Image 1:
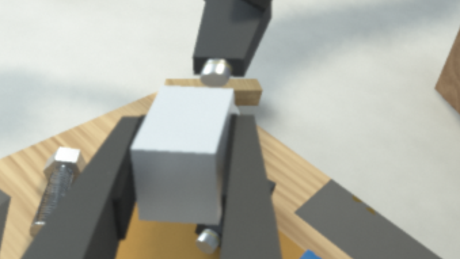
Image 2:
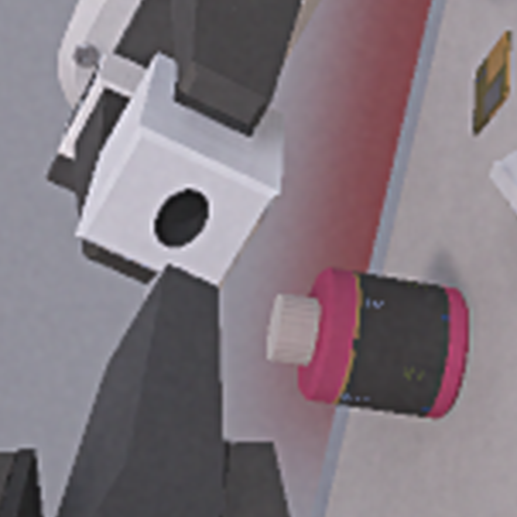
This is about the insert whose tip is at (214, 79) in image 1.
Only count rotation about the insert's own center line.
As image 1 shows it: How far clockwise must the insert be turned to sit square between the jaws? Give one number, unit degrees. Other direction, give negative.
+31

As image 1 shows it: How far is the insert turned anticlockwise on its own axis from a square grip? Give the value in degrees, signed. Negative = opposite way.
+31

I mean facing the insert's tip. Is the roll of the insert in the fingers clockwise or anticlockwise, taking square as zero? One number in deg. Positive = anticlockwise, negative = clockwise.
+31
